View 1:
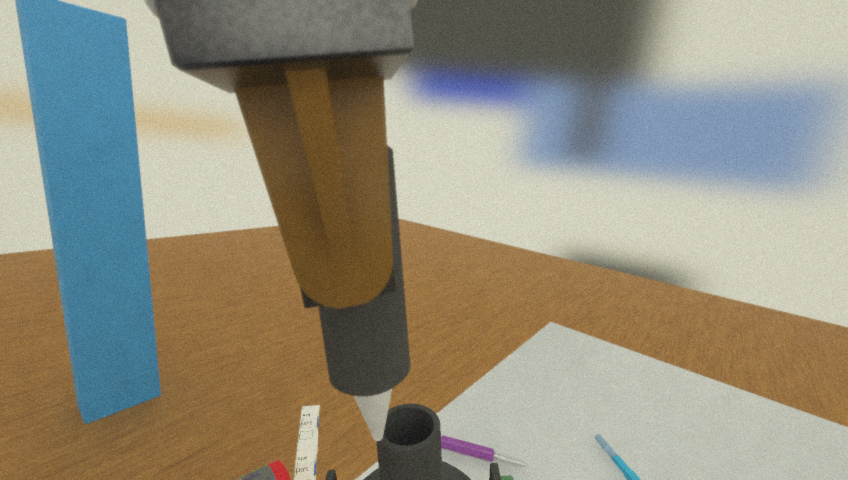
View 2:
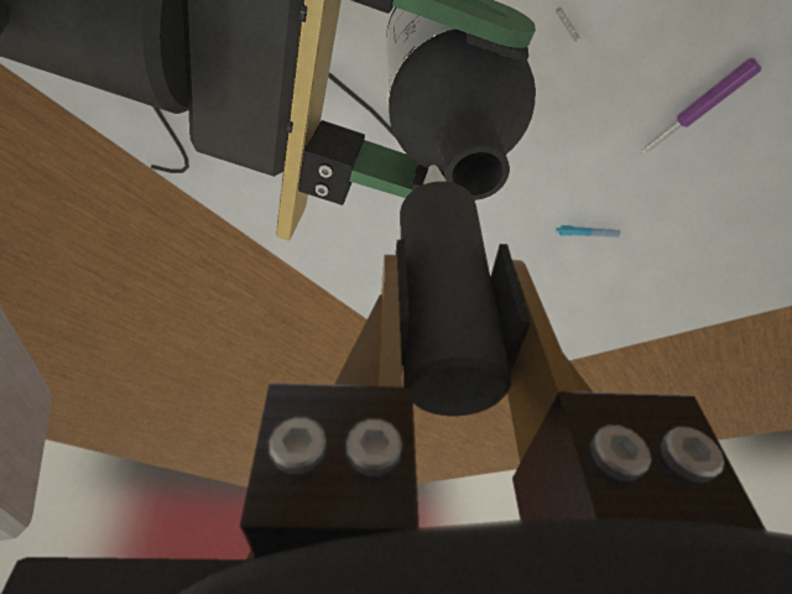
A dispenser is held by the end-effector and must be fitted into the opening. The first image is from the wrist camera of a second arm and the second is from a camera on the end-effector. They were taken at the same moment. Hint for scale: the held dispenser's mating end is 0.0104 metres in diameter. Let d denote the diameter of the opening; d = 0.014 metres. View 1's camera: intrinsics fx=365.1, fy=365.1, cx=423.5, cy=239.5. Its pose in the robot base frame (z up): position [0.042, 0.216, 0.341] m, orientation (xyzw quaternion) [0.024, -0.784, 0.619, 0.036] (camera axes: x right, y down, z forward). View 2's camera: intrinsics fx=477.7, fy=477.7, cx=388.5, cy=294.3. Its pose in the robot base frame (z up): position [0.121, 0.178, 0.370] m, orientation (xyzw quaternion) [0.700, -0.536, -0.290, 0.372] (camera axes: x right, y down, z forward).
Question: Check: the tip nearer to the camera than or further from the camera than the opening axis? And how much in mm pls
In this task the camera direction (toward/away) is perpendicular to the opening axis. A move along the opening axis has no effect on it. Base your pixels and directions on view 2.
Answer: 12.6 mm nearer
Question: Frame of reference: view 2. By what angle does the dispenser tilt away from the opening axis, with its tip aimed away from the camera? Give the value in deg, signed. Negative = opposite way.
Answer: 2
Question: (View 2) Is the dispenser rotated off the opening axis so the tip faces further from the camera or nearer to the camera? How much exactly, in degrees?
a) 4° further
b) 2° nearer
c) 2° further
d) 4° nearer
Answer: c
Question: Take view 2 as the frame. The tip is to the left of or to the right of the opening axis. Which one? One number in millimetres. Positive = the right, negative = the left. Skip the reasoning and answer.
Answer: -10.7
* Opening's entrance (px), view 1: (408, 425)
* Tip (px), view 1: (378, 437)
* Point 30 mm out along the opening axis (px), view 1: (401, 323)
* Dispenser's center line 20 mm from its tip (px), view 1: (369, 358)
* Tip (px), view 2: (433, 168)
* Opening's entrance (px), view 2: (477, 174)
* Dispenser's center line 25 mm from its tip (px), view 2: (440, 235)
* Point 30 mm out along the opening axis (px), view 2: (495, 250)
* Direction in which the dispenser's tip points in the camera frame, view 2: [0.00, -0.74, 0.67]
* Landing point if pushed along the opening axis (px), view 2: (429, 144)
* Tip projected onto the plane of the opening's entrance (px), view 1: (381, 476)
